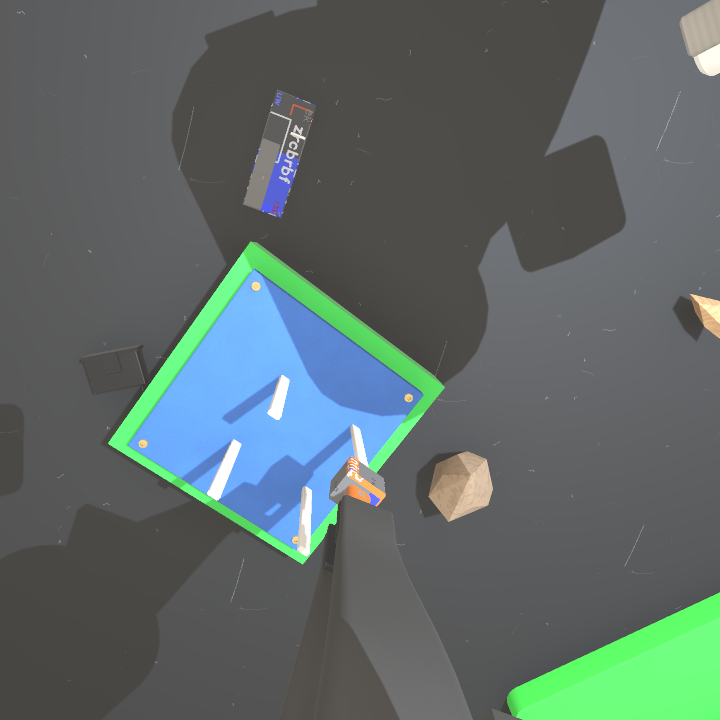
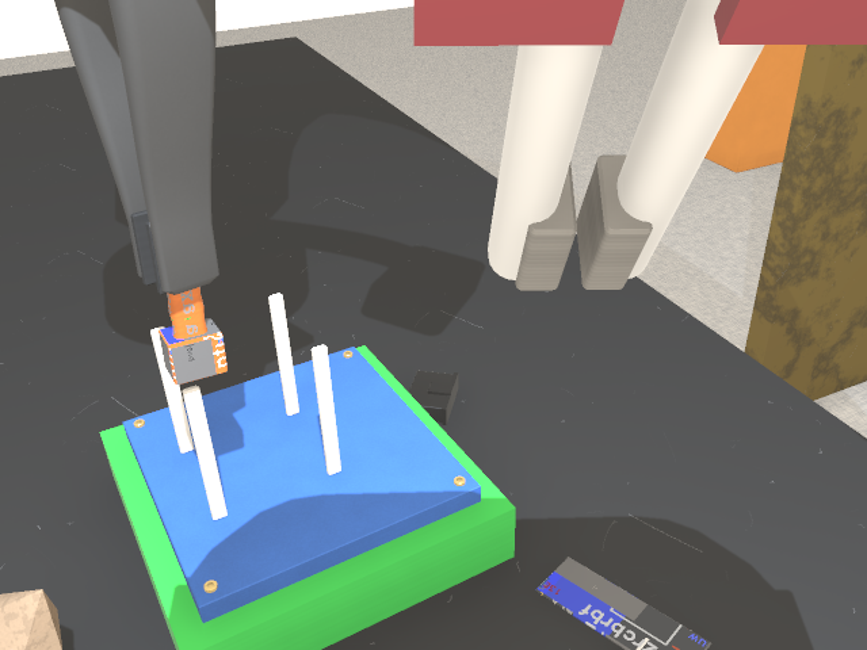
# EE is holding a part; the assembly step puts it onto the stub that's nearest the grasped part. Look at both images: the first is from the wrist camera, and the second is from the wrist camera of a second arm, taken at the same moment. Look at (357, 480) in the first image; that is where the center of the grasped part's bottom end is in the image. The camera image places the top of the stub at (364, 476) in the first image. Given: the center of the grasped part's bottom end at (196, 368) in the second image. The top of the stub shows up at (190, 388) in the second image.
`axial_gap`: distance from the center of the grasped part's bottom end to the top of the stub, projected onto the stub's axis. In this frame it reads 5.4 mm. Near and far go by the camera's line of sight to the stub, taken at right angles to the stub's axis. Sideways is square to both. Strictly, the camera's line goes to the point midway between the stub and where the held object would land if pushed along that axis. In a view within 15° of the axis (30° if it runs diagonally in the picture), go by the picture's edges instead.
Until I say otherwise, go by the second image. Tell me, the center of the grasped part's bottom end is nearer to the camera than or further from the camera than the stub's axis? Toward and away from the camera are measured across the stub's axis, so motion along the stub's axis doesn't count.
further
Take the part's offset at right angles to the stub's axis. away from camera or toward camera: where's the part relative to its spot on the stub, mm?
away from camera, 1.6 mm
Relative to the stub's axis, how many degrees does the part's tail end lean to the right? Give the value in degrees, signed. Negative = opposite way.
3
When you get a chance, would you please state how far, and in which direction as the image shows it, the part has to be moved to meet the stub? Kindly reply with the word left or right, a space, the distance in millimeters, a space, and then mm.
left 2.9 mm
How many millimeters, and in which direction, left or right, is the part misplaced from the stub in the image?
2.9 mm, right
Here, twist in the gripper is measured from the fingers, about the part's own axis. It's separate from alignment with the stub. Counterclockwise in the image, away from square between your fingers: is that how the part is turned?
No
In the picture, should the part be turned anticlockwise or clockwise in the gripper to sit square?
anticlockwise
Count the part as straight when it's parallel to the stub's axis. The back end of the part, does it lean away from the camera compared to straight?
Yes
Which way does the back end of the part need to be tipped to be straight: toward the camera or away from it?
The back end needs to be tipped toward the camera.
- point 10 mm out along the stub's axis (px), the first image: (366, 487)
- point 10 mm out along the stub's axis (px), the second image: (184, 361)
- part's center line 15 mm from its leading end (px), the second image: (189, 325)
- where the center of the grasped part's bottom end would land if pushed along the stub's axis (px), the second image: (199, 383)
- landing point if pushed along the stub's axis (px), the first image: (356, 474)
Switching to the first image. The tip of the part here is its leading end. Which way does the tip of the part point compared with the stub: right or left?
Right
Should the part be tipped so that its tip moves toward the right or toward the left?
Its tip should move toward the left.
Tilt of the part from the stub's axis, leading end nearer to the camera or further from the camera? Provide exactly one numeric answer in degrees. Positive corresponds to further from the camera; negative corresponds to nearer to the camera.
0
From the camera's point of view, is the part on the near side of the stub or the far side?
The near side.
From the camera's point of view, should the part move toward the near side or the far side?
Toward the far side.
